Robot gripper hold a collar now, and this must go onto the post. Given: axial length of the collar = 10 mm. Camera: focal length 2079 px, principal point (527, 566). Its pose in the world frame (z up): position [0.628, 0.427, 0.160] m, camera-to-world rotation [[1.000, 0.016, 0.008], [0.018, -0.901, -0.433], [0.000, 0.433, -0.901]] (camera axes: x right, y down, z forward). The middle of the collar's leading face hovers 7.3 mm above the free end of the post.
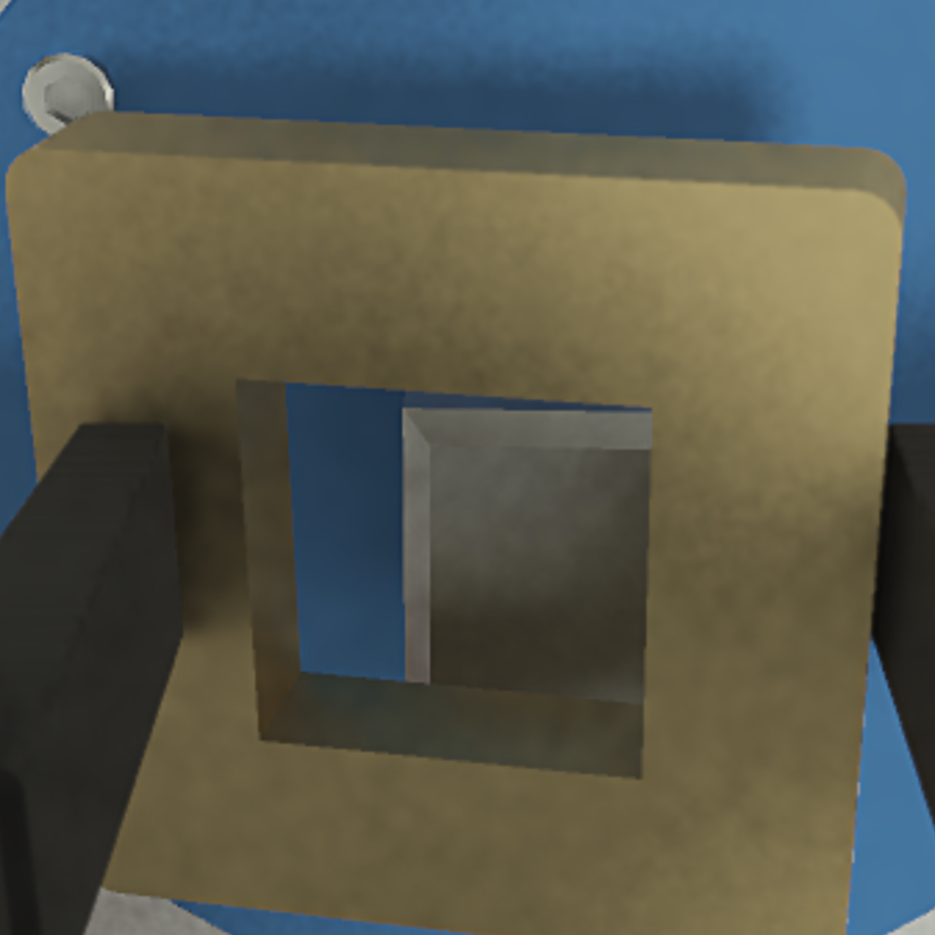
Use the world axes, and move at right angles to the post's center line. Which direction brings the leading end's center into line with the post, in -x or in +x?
+x
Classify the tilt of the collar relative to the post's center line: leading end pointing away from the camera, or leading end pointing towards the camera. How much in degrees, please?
0.3° towards
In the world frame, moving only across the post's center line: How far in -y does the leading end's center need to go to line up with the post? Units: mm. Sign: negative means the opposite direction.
8
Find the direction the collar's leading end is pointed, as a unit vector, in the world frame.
[0.19, 0.01, -0.98]
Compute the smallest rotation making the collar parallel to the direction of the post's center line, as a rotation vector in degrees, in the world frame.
[-1, 11, 0]
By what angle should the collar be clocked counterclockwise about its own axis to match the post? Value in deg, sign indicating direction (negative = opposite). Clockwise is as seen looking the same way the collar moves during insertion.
-1.0
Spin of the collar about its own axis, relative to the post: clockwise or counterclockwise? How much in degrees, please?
1.0° counterclockwise
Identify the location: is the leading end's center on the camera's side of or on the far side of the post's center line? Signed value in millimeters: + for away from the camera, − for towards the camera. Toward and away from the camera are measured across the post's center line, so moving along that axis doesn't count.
-8
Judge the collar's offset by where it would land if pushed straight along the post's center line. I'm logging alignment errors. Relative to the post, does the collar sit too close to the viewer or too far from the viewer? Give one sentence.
It sits too close to the viewer.
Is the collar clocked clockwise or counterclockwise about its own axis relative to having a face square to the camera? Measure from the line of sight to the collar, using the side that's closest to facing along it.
counterclockwise
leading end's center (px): (476, 520)
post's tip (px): (578, 585)
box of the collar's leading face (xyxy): [63, 107, 910, 893]
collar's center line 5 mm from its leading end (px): (460, 552)
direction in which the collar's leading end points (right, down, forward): [0.19, -0.43, 0.88]
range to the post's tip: 15.0 cm
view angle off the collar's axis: 27.6°
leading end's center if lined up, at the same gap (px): (581, 632)
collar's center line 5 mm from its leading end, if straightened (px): (475, 552)
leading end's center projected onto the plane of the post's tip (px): (479, 477)
